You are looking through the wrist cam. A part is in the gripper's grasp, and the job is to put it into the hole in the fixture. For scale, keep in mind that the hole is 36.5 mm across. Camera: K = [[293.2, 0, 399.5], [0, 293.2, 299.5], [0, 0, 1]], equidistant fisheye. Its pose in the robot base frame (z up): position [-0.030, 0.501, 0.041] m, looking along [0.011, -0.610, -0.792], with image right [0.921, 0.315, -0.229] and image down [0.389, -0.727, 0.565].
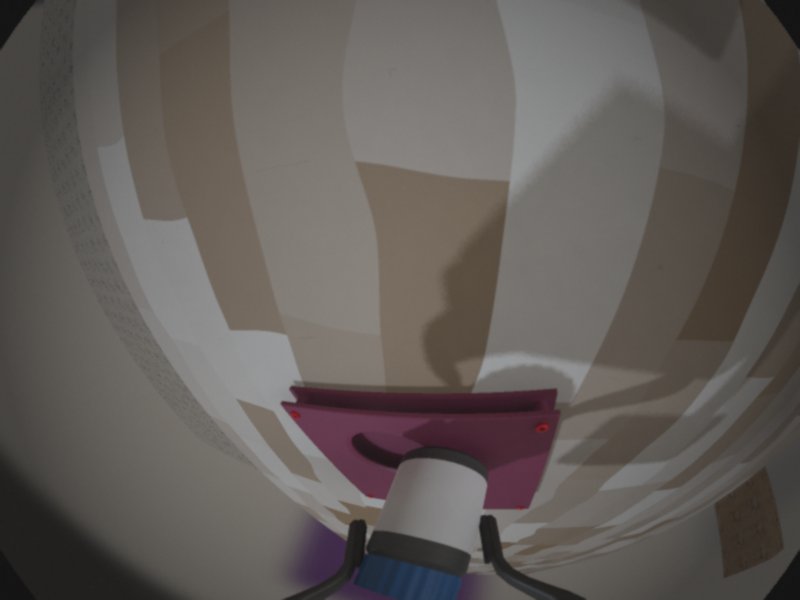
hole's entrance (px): (391, 455)
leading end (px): (445, 466)
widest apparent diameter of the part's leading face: 77 px
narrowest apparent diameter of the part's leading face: 33 px
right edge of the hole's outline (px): (434, 464)
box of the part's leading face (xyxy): [408, 446, 484, 482]
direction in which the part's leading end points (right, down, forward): [0.32, -0.51, 0.80]
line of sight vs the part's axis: 64 degrees
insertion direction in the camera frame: [0.23, -0.57, 0.79]
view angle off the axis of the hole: 67 degrees
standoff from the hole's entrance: 2 mm
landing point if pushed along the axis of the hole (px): (446, 462)
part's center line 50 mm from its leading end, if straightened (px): (420, 586)
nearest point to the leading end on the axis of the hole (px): (390, 459)
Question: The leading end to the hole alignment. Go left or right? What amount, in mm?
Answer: left, 23 mm
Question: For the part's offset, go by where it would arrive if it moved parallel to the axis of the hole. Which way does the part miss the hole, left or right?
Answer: right
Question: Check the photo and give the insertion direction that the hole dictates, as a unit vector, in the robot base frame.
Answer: [0.00, 0.00, -1.00]
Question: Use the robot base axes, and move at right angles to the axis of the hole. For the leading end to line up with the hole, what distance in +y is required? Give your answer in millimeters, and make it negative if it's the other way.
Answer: -11
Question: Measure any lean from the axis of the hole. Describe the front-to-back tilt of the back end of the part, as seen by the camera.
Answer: Leaning toward the camera
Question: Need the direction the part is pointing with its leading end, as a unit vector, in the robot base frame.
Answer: [0.10, -0.02, -0.99]
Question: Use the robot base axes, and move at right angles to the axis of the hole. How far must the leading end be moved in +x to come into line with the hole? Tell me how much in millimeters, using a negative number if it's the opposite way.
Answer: -20
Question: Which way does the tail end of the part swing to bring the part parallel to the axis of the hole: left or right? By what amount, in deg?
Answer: right, 5 degrees
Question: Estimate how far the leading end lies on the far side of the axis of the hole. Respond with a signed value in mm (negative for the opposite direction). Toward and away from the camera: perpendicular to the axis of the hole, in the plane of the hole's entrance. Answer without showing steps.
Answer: -5
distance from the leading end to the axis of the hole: 23 mm
